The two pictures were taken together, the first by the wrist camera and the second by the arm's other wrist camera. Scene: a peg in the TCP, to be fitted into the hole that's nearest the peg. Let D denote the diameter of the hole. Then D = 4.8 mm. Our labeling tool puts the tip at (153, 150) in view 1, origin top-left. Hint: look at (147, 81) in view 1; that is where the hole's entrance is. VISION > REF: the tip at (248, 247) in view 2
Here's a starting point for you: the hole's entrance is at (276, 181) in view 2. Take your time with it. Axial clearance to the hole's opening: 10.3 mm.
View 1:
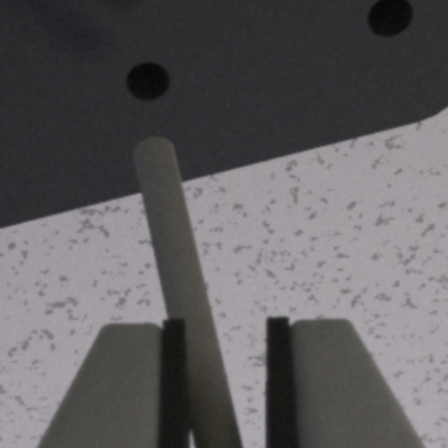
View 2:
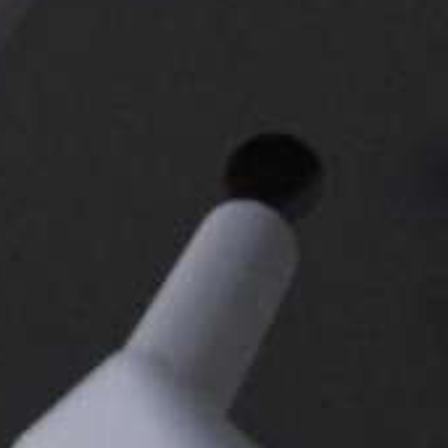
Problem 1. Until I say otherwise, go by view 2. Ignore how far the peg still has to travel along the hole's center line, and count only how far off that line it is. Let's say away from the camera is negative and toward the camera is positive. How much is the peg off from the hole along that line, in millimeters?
+1.1 mm

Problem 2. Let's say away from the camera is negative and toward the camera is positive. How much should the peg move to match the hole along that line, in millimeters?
-1.1 mm

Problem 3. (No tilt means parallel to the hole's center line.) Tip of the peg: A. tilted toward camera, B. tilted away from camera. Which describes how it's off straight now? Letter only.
B

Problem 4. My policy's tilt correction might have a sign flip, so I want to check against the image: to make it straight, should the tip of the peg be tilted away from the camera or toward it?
The tip should be tilted toward the camera.

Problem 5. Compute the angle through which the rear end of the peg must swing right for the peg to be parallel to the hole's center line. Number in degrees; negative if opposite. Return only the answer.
10
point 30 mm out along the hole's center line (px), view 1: (164, 264)
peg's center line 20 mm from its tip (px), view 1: (185, 295)
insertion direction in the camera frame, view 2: [0.14, -0.17, 0.97]
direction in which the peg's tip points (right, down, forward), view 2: [0.31, -0.13, 0.94]
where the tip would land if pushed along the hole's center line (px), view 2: (256, 158)
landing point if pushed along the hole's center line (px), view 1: (147, 93)

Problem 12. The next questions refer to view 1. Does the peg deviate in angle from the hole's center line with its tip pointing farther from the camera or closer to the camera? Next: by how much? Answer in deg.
8 deg closer

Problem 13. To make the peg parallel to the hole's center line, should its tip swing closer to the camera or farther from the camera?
farther
